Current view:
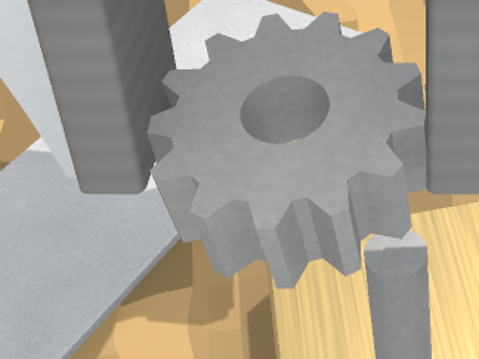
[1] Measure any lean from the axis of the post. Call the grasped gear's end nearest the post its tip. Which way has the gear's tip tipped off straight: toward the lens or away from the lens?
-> Away from the lens, by 5.1°.
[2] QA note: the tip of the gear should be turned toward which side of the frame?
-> Left
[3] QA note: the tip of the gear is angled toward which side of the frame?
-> Right
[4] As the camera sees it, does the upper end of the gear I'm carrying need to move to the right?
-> Yes
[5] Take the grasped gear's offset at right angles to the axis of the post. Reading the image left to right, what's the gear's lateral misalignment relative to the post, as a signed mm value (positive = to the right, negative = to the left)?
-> -7 mm
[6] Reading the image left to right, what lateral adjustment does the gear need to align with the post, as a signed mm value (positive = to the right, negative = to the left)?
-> +7 mm
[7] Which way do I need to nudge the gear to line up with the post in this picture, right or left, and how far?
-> Right, 7 mm
